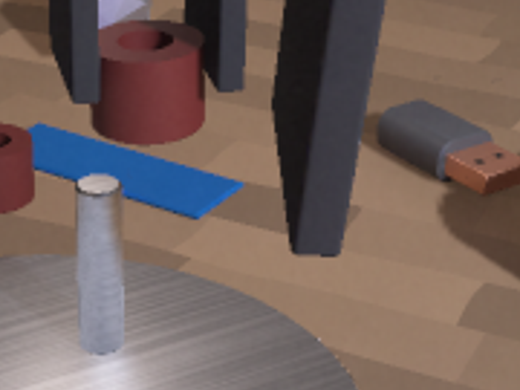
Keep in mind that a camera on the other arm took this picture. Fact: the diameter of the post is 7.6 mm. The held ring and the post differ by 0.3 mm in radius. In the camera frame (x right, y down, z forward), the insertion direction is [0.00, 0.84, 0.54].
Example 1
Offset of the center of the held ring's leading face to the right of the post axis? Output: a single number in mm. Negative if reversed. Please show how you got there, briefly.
Lower end at (147, 121), post at (98, 183)
Gap along the axis ≈ 15.1 mm
Pushed straight on, it lands at (147, 214)
Its miss has a component of 49.2 px to the right
Scale that way ≈ 6.49 px/mm
Offset = 49.2 / 6.49 = 7.6 mm
Answer: 7.6
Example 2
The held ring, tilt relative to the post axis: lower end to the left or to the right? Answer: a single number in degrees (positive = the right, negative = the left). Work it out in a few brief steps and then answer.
Lower end at (147, 121)
10 mm back along its center line: (145, 56)
If it were straight, that would be at (147, 56)
The difference has a component of 1.9 px to the left
At about 7.05 px/mm, that's 1.9 / 7.05 = 0.3 mm
Its rear end leans asin(0.3 / 10) = 2° that way, so its lower end points to the right
Answer: 2
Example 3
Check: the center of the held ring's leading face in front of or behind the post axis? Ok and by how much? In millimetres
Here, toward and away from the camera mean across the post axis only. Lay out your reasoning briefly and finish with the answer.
Lower end at (147, 121), post at (98, 183)
Gap along the axis ≈ 15.1 mm
Pushed straight on, it lands at (147, 214)
Its miss has a component of 31.3 px toward the viewer
Scale that way ≈ 2.96 px/mm
Offset = 31.3 / 2.96 = 10.6 mm
Answer: 10.6 mm in front
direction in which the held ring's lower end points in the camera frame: [0.03, 0.84, 0.54]
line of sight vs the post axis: 64°
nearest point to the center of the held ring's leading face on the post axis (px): (96, 93)
